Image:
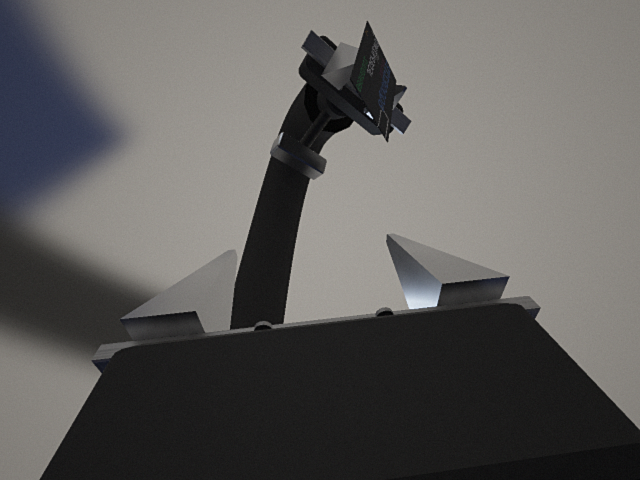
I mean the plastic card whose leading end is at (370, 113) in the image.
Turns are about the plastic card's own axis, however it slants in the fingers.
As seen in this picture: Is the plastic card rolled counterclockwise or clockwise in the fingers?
clockwise
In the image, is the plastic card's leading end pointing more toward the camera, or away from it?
toward
